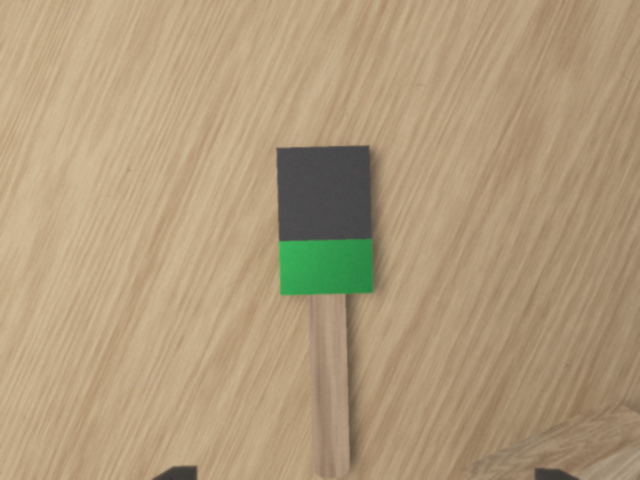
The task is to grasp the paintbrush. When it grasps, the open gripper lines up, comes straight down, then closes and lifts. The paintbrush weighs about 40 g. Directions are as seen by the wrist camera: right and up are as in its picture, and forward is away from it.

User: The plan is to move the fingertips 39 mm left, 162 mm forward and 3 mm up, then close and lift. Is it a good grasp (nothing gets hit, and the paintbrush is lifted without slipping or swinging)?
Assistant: No.

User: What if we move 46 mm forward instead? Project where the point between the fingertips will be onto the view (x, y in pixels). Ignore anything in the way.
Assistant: [352, 408]

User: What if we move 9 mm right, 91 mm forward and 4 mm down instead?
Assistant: [369, 382]

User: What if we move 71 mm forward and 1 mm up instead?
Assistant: [348, 381]
